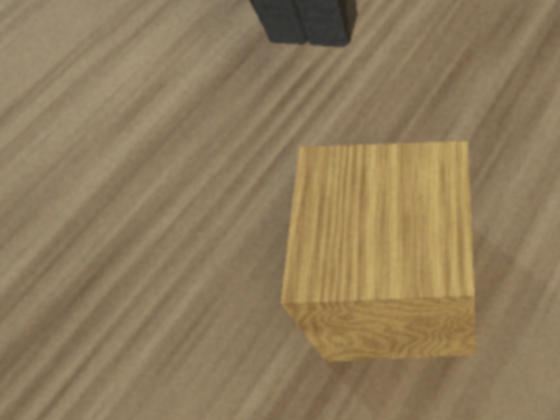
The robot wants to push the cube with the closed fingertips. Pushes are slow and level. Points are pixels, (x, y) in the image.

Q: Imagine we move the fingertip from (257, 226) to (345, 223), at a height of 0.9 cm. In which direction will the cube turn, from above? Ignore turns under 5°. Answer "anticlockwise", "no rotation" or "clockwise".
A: clockwise
